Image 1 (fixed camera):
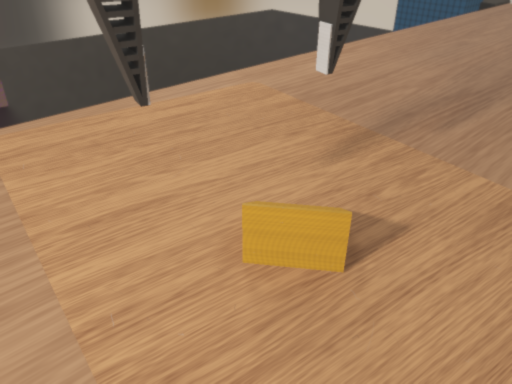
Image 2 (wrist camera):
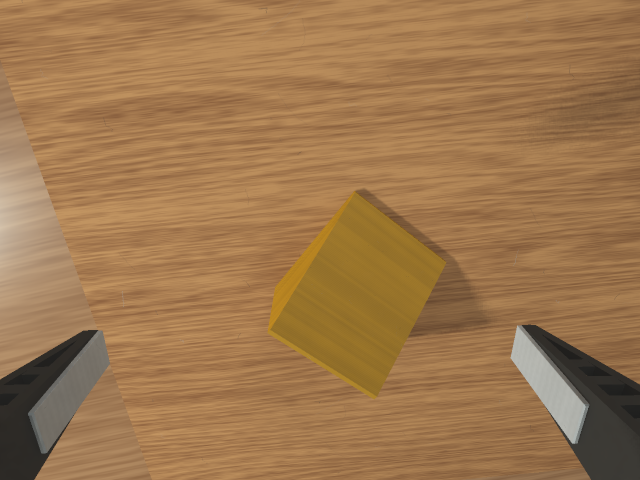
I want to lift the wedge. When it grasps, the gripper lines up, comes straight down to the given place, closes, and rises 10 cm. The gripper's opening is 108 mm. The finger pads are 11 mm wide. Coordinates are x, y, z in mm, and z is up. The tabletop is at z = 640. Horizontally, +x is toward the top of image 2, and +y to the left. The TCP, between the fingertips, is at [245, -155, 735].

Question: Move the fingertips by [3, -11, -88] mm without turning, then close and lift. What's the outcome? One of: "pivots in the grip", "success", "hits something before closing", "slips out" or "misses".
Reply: slips out

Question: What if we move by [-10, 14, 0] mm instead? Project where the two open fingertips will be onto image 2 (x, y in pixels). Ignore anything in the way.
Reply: [60, 378] and [455, 372]

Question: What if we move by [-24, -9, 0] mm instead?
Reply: [154, 416] and [529, 409]
